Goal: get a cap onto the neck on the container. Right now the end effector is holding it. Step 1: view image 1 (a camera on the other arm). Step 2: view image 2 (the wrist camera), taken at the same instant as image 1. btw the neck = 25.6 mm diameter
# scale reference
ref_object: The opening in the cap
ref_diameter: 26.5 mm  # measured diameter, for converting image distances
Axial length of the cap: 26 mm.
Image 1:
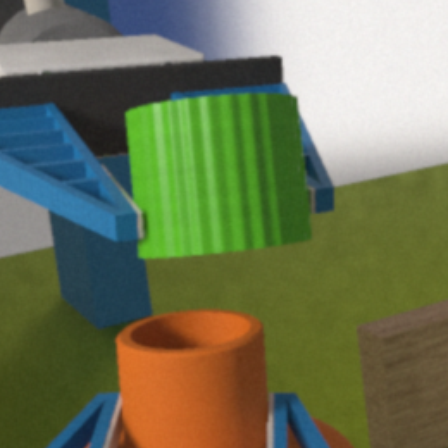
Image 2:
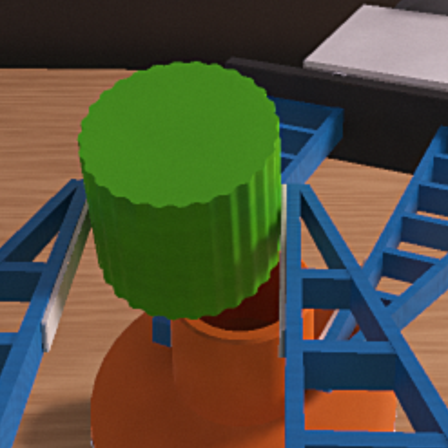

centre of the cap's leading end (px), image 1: [226, 247]
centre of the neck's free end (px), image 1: [190, 329]
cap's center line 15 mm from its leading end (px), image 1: [218, 164]
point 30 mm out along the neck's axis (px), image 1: [178, 158]
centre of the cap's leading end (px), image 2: [190, 238]
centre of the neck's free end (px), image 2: [241, 284]
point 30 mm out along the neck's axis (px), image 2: [239, 143]
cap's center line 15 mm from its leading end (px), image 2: [183, 176]
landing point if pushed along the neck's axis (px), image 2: [192, 297]
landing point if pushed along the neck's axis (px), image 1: [230, 317]
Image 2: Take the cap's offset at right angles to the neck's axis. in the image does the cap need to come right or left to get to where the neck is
right
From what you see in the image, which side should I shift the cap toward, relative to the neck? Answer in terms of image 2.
The right
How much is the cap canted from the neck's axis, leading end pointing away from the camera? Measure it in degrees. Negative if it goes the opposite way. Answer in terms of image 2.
10
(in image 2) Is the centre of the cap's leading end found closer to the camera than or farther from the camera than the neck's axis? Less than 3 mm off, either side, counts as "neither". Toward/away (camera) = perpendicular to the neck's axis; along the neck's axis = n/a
neither
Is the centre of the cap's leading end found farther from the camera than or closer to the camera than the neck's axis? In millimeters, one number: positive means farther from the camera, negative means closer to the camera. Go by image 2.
-2
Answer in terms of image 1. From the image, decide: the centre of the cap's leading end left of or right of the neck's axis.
right
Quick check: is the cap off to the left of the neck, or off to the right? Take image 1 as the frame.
It's off to the right.
